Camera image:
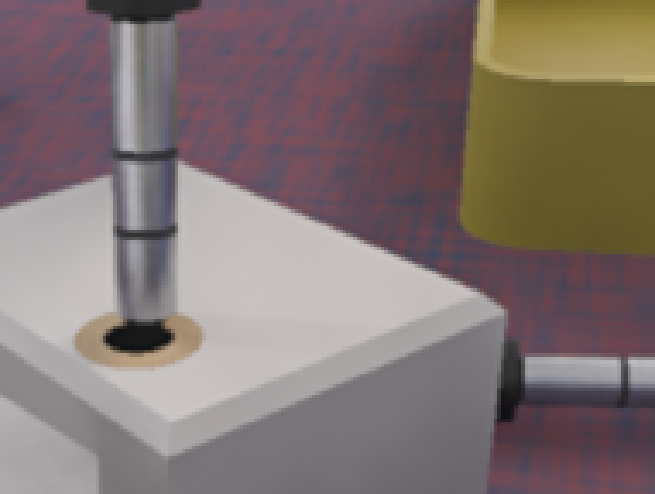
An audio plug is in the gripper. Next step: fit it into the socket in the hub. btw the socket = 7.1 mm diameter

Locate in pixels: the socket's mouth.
(138, 337)
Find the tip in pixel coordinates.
(146, 318)
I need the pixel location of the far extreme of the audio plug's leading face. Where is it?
(145, 311)
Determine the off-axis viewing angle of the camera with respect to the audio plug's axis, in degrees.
71 deg
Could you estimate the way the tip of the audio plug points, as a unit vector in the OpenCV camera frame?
[0.03, 0.90, 0.43]
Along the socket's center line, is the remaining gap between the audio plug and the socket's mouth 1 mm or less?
yes
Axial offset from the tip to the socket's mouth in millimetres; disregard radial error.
0 mm
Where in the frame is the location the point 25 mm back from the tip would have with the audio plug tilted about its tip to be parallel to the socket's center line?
(136, 72)
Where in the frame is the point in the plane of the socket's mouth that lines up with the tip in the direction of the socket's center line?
(146, 322)
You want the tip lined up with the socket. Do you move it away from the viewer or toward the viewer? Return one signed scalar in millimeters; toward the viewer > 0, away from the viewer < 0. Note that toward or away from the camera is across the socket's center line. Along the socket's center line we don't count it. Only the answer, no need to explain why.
3
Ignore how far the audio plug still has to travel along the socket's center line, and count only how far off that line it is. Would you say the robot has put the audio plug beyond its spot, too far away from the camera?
Yes
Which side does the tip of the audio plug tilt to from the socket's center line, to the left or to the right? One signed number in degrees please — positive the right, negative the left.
-2
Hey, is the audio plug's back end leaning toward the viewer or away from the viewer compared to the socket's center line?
away
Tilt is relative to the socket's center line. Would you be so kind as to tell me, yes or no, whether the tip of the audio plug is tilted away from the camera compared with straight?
No
